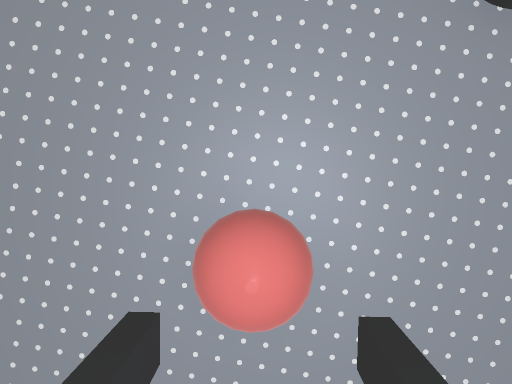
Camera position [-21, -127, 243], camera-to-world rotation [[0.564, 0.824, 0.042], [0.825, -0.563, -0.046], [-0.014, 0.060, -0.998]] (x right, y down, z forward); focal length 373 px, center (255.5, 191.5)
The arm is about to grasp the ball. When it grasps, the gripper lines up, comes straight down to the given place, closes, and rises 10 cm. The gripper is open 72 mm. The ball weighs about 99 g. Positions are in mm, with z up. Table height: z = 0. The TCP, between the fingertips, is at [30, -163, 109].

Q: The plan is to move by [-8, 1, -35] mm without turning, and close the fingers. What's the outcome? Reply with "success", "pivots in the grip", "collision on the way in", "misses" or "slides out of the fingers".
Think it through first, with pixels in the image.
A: Open fingertips: [173, 287] and [329, 290]
Their height above the table: 74 mm
Way in: clear.
Between the pads: nothing. They close 6 mm short of it.
Answer: misses

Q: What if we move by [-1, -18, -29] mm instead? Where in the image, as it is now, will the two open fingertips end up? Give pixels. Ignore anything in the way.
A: [144, 328] and [305, 331]

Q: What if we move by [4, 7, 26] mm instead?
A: [165, 374] and [407, 380]

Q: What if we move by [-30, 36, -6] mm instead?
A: [198, 213] and [389, 217]

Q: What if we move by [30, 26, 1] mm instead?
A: [265, 365] and [462, 369]
